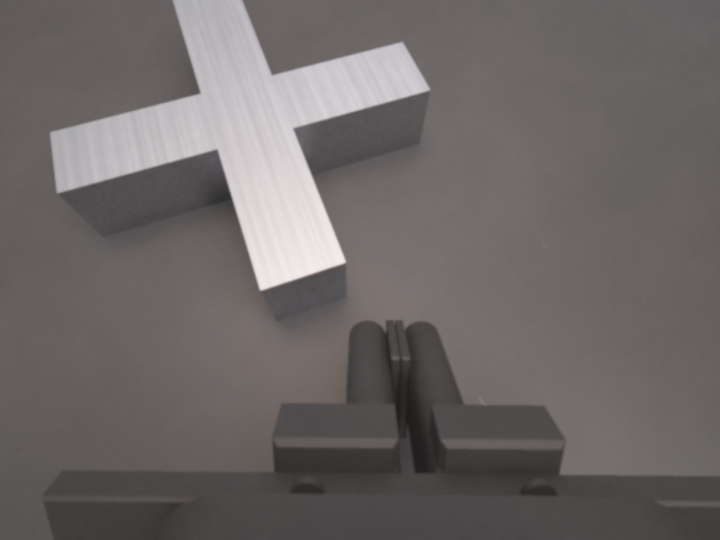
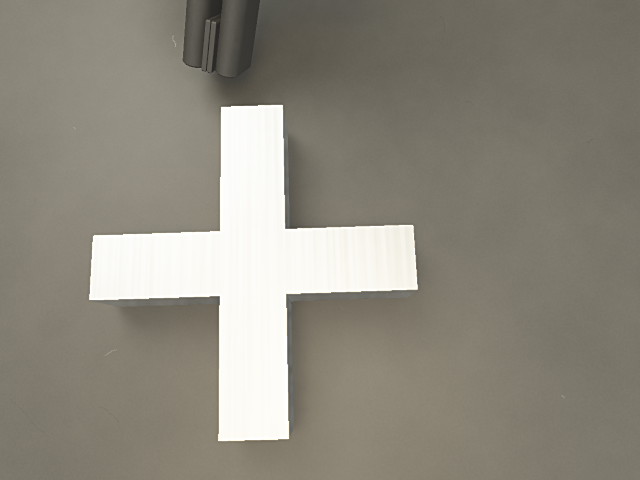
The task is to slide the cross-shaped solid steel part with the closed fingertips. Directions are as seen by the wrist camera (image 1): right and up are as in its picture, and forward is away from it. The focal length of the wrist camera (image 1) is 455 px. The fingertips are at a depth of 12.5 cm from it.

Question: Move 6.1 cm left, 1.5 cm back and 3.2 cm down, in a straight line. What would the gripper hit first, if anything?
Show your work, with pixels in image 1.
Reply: Path of the gripper's tip: (392, 356) to (143, 498)
Height above the table: 1.3 cm to 1.3 cm
Nothing is in the way.
Answer: Nothing
